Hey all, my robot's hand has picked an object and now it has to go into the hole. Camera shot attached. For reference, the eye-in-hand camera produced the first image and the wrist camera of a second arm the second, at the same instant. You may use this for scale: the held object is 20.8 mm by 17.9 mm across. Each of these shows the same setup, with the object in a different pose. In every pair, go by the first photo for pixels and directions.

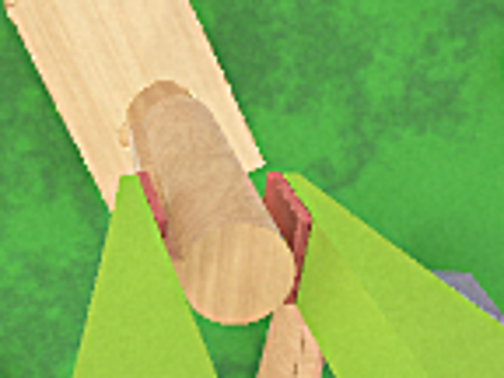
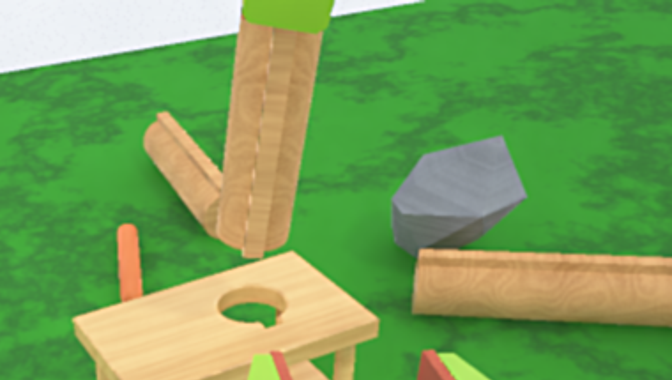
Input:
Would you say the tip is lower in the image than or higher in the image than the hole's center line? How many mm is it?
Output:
0 mm

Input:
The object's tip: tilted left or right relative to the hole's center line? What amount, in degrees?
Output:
right, 3°

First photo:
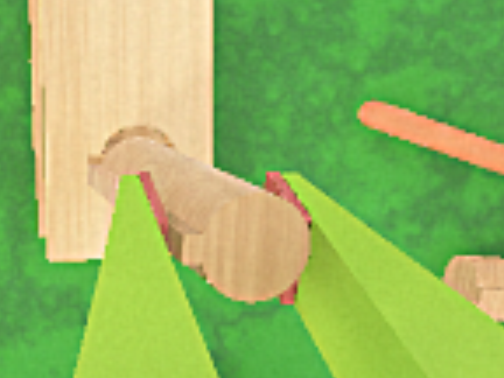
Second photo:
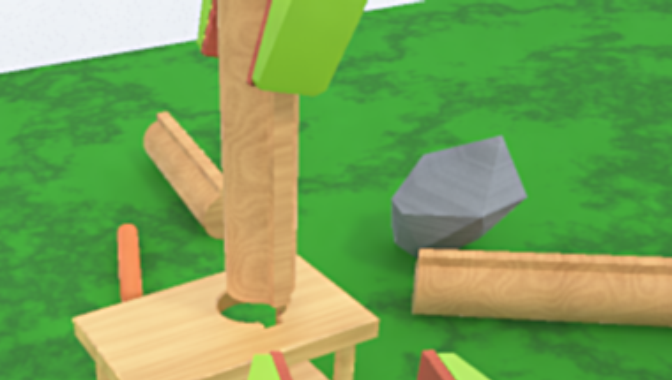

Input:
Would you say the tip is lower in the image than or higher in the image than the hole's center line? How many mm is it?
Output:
lower, 2 mm

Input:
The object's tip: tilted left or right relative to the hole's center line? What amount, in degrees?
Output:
left, 3°

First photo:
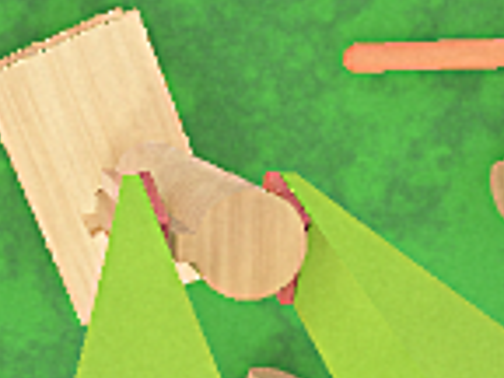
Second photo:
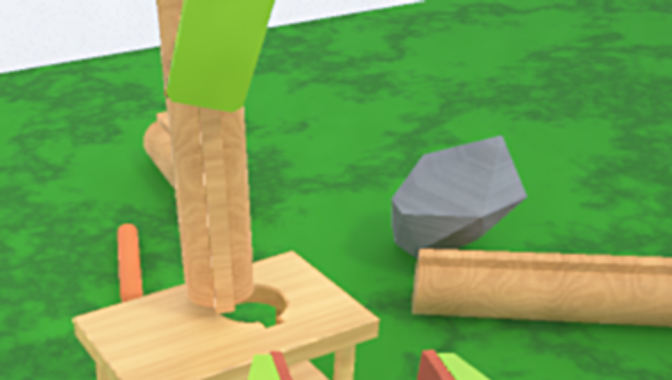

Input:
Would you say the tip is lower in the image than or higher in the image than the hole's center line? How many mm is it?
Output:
higher, 8 mm

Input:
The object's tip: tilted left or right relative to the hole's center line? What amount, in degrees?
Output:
left, 2°

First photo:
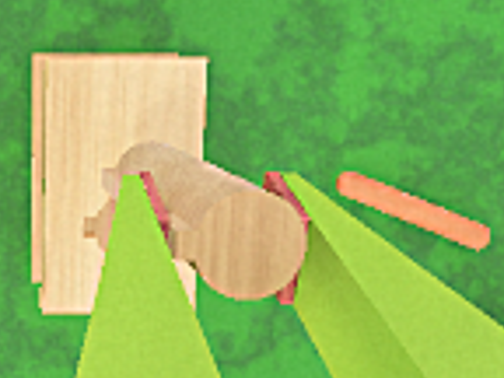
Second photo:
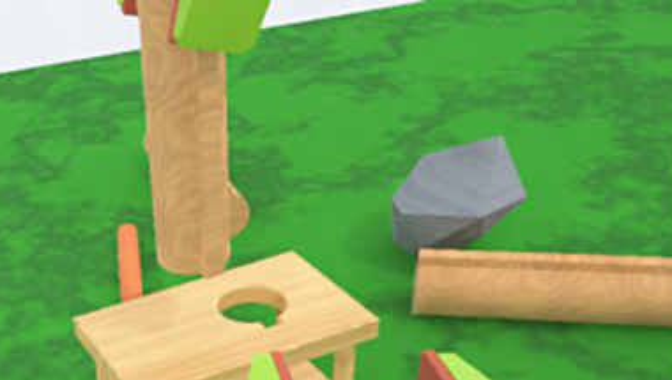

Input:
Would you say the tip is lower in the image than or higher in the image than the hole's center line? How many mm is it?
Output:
higher, 16 mm

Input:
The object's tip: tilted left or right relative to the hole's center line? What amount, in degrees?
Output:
right, 1°

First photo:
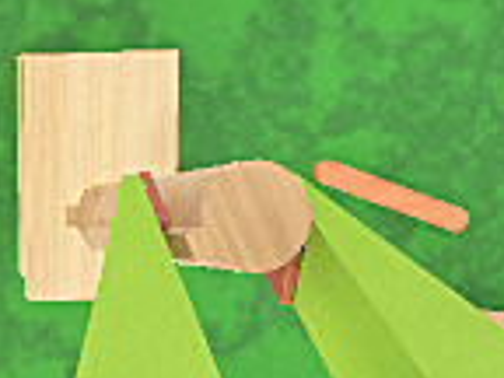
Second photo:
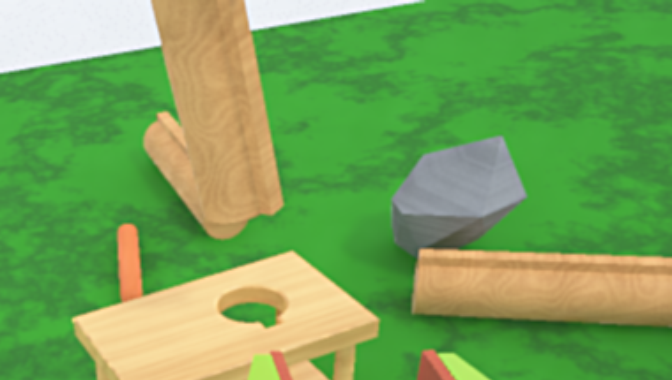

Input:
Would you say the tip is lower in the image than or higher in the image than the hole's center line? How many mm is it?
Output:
higher, 4 mm

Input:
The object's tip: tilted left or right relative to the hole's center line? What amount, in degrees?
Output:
left, 4°
